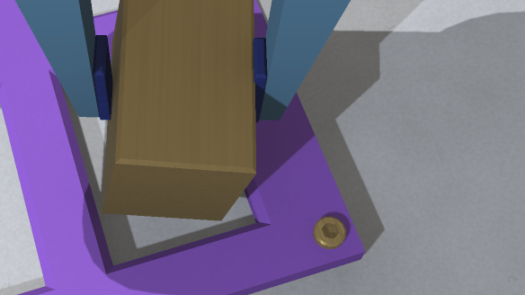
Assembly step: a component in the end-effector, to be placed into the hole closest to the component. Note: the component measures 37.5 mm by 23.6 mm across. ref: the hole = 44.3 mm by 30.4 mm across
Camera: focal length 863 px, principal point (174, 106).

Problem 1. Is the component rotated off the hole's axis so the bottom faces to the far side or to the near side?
Far side
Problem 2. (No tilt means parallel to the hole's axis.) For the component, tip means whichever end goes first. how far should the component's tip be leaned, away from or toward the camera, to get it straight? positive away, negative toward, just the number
-5°
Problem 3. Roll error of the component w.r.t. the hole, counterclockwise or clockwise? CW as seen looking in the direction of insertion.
Clockwise
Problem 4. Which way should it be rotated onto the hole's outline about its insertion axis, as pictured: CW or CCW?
CCW
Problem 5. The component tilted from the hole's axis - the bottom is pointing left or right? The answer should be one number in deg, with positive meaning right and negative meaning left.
-8
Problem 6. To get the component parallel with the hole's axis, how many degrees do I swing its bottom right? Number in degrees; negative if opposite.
8
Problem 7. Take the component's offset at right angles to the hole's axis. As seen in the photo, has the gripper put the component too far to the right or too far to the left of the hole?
It has put it too far to the right.
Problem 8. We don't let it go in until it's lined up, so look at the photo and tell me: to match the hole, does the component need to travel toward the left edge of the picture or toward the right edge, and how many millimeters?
Toward the left edge, 2 mm
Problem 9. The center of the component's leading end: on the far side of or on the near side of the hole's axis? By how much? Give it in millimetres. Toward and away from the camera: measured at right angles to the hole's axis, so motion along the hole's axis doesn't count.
1 mm to the far side
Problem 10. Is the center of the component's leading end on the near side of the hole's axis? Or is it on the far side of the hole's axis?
Far side
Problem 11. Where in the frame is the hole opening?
(154, 143)
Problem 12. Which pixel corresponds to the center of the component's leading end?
(164, 129)
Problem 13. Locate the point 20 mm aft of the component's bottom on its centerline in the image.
(179, 90)
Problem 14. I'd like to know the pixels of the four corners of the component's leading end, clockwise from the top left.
(115, 46), (217, 55), (217, 218), (105, 211)
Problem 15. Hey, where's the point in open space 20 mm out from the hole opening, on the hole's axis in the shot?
(152, 97)
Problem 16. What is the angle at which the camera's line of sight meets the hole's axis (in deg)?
26
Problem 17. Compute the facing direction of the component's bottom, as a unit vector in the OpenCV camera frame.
[-0.15, 0.39, 0.91]
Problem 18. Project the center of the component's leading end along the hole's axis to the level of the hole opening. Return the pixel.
(164, 136)
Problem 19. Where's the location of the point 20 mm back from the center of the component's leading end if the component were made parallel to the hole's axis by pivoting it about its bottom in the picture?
(163, 81)
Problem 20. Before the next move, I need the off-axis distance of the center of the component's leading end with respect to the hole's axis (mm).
3
